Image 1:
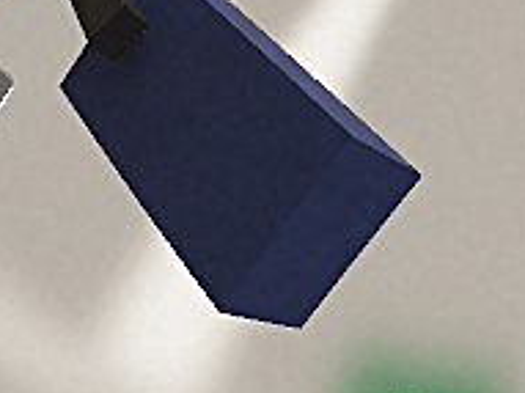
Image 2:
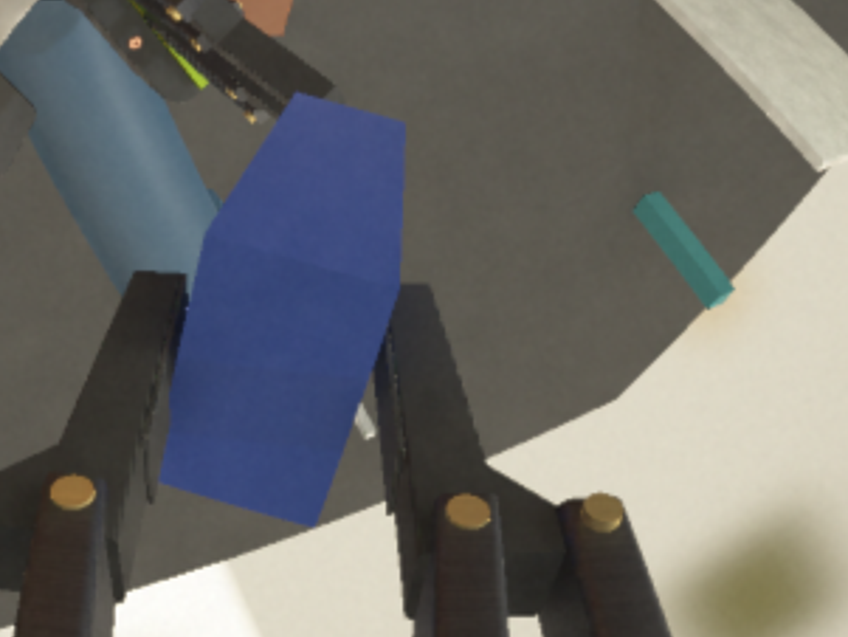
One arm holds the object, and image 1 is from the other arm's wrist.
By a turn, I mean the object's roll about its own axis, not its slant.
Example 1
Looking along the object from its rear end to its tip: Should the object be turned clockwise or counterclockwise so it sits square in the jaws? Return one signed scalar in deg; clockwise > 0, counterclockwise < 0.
-11
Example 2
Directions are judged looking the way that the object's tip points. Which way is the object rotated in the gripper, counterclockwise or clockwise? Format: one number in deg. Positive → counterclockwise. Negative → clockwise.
-11
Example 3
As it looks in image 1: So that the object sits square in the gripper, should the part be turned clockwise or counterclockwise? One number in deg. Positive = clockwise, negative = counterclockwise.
11
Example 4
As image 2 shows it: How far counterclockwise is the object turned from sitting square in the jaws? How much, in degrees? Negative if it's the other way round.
-11
